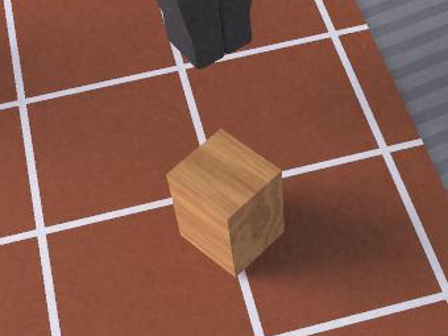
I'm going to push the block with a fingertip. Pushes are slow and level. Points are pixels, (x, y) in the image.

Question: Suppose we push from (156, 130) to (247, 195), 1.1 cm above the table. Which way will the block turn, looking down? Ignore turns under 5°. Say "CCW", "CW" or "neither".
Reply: CW
